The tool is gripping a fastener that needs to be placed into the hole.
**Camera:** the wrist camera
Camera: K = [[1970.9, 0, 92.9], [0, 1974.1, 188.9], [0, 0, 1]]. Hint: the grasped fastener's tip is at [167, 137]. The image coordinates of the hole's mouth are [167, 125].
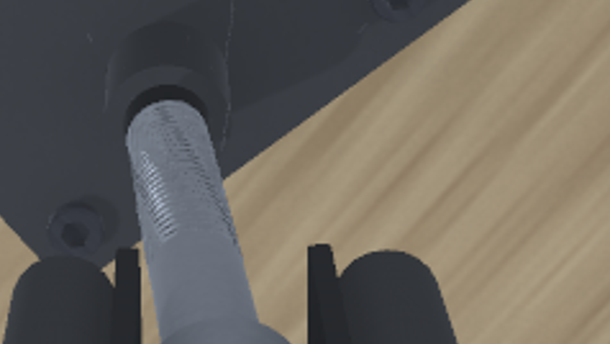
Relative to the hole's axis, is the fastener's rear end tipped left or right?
right
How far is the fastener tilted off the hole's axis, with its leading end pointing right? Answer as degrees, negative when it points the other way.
-4.8
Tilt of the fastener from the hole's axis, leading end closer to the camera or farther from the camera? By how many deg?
0.0 degrees
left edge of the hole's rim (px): [123, 125]
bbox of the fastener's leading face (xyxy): [127, 99, 207, 174]
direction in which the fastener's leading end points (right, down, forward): [-0.05, -0.41, 0.91]
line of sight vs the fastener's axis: 23.3 degrees
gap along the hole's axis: 3 mm
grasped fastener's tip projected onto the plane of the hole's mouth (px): [167, 124]
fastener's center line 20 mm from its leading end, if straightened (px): [167, 228]
